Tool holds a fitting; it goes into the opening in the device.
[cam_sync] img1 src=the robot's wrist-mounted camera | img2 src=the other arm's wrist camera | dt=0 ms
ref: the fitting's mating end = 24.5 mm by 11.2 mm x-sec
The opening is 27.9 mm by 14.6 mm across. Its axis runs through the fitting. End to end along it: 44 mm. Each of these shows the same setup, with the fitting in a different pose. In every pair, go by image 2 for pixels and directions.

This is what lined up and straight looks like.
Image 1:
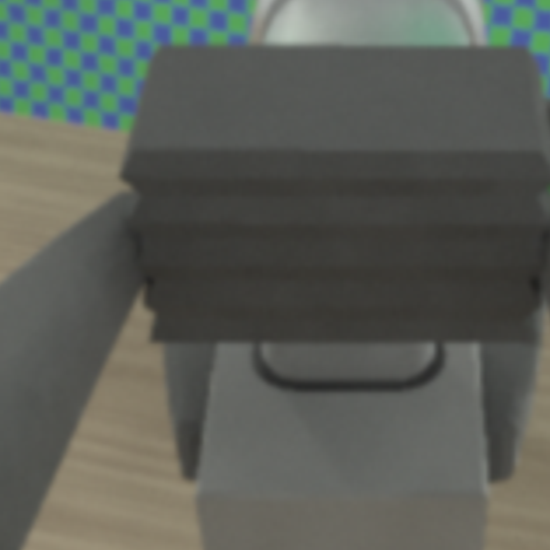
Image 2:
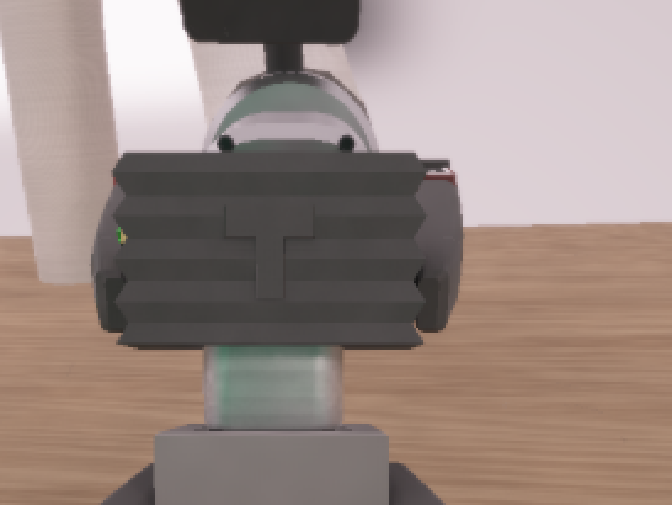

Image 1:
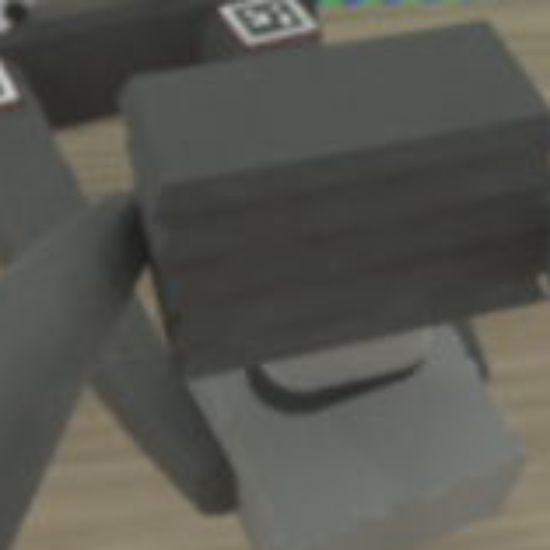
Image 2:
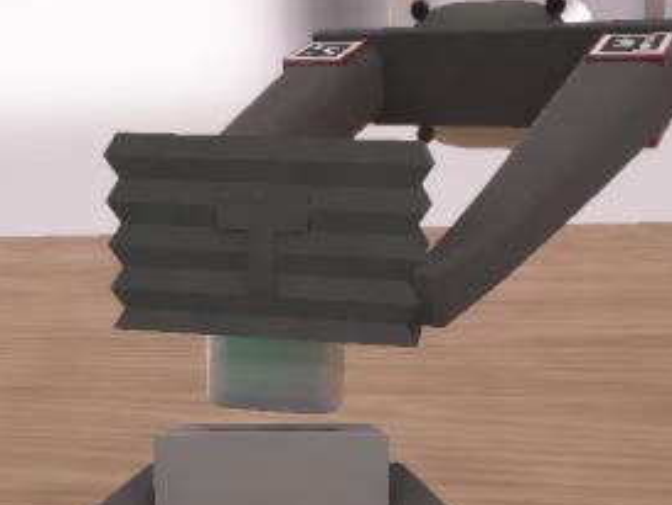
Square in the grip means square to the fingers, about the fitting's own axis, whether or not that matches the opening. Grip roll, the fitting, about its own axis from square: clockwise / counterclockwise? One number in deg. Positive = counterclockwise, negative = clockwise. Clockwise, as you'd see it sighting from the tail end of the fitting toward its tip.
18
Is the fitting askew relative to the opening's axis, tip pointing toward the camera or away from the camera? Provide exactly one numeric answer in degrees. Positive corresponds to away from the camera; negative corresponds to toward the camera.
15
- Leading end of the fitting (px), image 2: (274, 403)
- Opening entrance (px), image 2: (273, 428)
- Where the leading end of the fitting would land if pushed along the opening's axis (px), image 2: (274, 428)
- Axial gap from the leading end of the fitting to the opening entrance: 4.4 mm

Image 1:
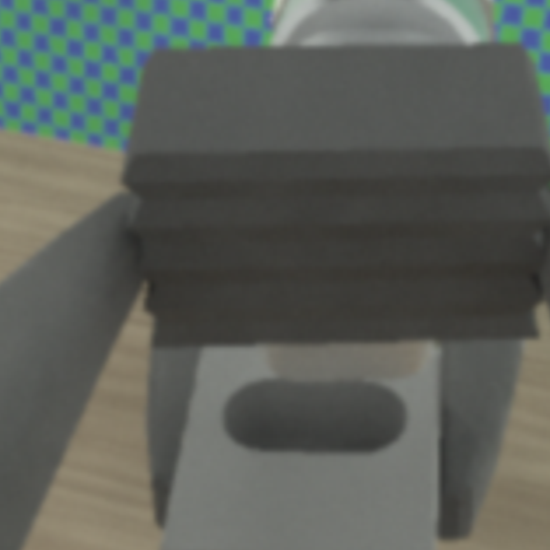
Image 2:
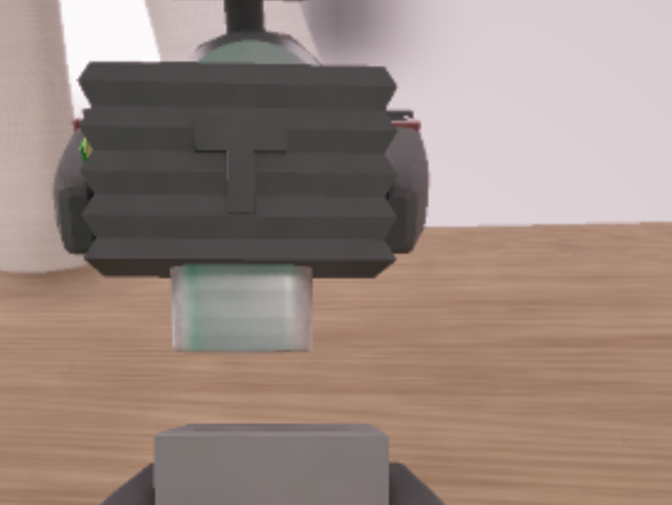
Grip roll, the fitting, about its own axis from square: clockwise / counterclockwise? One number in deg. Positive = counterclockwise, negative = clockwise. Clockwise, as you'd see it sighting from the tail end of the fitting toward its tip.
2
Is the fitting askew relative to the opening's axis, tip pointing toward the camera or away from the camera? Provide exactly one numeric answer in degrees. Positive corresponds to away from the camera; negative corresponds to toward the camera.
0
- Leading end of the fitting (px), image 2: (243, 351)
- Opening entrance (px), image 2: (273, 428)
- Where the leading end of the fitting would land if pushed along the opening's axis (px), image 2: (243, 428)
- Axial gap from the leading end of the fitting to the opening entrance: 13.4 mm

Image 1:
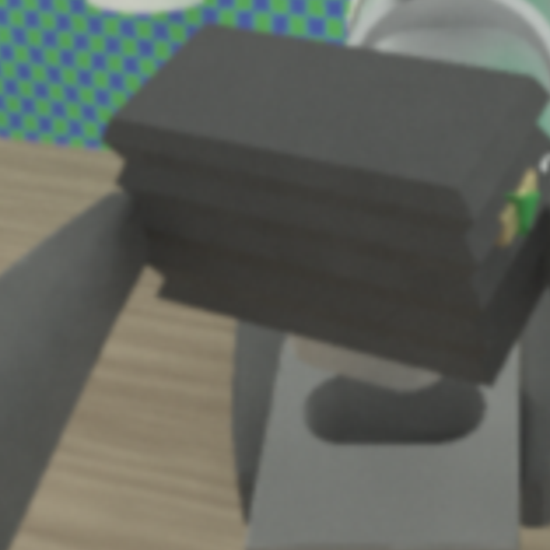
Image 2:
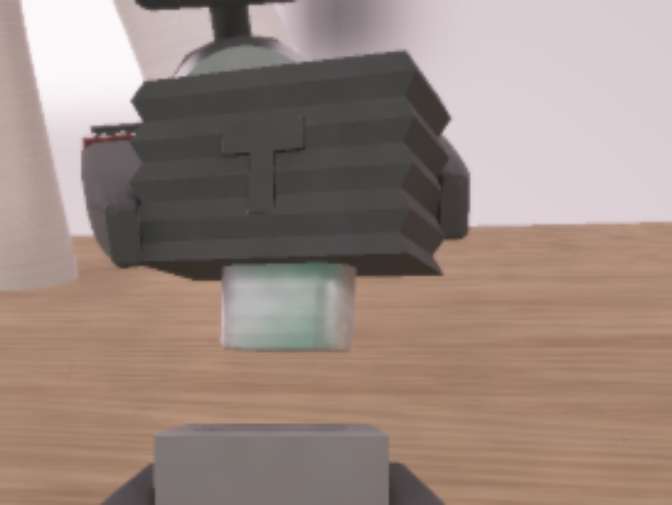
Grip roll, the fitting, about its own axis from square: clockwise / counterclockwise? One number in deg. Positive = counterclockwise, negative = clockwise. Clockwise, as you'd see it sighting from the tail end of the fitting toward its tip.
-26
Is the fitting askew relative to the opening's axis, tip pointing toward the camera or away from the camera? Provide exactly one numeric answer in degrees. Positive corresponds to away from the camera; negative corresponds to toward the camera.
-1
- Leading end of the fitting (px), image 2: (285, 350)
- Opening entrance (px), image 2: (273, 428)
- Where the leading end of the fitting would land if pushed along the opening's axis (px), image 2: (286, 428)
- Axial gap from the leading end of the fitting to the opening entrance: 13.8 mm
